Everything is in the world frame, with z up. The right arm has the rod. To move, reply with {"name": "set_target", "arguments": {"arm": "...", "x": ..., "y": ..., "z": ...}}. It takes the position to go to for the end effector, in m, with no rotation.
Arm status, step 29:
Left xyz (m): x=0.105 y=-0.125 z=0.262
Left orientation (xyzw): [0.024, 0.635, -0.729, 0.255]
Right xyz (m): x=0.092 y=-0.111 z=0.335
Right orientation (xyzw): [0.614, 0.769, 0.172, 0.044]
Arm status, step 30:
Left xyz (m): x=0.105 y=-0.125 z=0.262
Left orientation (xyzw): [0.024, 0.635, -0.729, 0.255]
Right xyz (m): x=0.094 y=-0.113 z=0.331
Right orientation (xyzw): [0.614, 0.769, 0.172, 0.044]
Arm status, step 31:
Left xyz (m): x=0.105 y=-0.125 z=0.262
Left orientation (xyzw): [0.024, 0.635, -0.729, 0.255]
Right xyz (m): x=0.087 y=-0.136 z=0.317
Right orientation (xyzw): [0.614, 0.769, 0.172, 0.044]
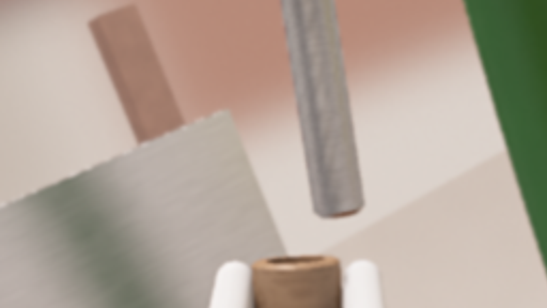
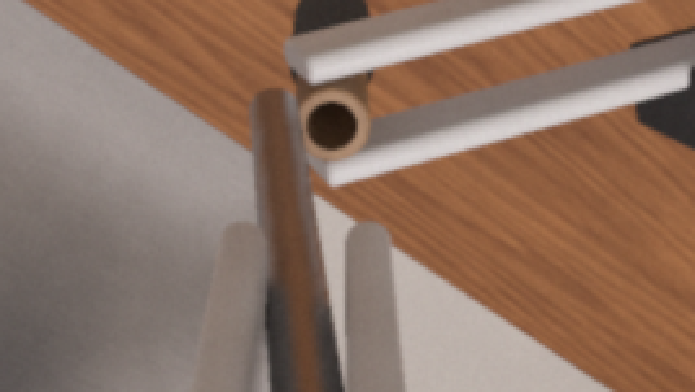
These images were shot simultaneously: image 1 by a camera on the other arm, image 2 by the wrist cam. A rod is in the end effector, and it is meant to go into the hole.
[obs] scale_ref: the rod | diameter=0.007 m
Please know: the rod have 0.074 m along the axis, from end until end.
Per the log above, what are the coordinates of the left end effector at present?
x=0.105 y=-0.125 z=0.262

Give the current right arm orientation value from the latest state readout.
[0.614, 0.769, 0.172, 0.044]
